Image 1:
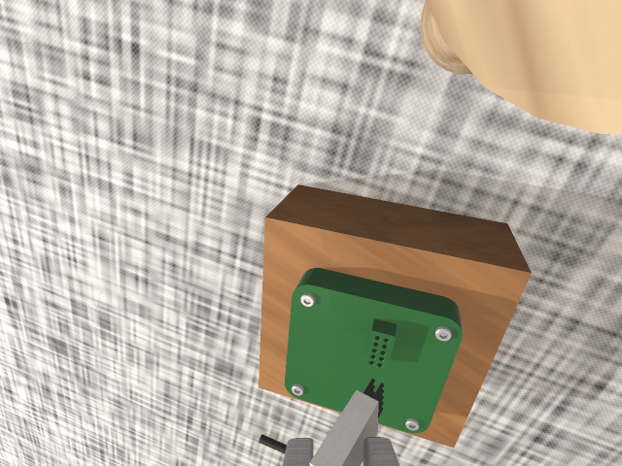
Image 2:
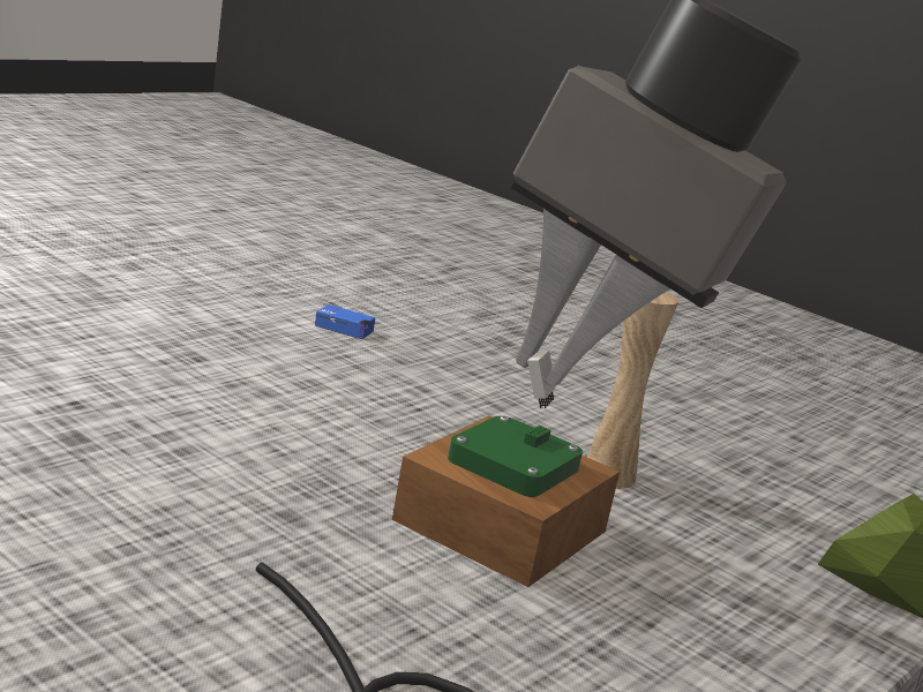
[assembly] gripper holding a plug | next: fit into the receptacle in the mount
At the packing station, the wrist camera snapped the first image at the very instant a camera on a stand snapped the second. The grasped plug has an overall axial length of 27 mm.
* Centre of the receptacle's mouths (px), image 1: (378, 352)
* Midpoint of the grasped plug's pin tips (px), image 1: (377, 394)
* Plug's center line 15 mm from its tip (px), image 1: (349, 442)
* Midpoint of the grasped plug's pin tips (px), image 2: (547, 403)
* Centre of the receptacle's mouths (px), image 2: (538, 431)
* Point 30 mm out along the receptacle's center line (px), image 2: (549, 377)
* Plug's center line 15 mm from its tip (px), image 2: (542, 376)
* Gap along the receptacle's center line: 15.9 mm
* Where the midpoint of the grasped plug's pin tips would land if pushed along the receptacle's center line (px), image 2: (541, 432)
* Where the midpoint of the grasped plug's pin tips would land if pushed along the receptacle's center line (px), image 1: (383, 352)

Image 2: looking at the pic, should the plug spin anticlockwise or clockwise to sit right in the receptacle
clockwise

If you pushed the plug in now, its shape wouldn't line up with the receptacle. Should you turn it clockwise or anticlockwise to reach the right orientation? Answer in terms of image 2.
Turn it clockwise.

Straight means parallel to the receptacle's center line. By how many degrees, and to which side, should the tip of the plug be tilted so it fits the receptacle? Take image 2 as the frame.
21° to the left

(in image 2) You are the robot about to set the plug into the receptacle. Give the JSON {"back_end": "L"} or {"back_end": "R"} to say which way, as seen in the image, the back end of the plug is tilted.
{"back_end": "L"}

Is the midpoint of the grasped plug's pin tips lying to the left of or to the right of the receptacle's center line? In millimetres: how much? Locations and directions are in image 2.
1.4 mm right

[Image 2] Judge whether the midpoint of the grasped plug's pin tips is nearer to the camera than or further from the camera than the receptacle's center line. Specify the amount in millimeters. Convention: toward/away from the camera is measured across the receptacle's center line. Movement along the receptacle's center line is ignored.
0.3 mm nearer

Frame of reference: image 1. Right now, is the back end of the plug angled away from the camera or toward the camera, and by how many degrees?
Away from the camera, 9 degrees

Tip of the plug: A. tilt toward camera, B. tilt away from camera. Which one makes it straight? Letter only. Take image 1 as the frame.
B
